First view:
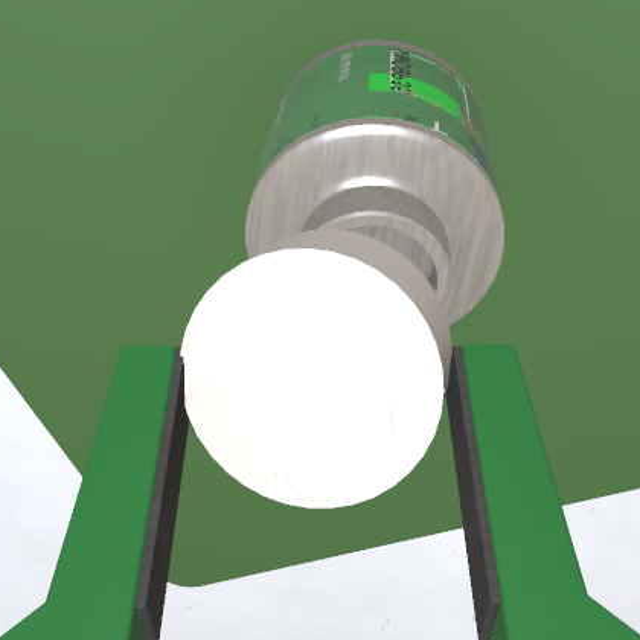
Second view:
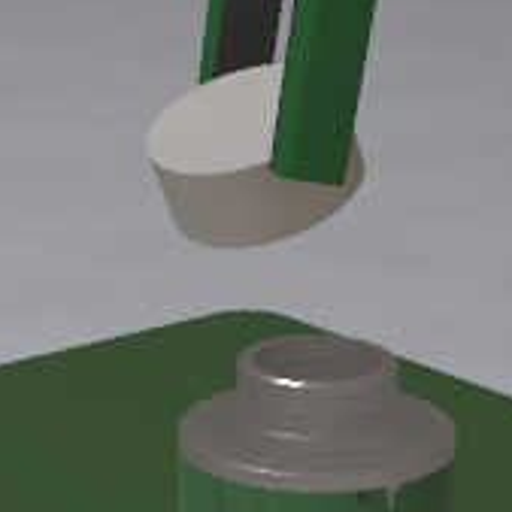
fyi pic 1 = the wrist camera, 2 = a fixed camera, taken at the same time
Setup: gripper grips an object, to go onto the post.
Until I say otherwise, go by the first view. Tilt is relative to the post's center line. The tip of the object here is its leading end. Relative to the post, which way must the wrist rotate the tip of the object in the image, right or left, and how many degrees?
Left, 9 degrees
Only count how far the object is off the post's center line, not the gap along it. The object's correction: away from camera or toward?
Away from the camera.
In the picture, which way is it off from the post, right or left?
left
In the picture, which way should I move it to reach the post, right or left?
right
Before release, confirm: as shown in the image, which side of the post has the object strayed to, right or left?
Left
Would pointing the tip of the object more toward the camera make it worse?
No
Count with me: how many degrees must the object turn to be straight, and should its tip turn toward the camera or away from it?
21 degrees, toward the camera.
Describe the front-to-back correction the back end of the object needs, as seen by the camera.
Leaning away from the camera
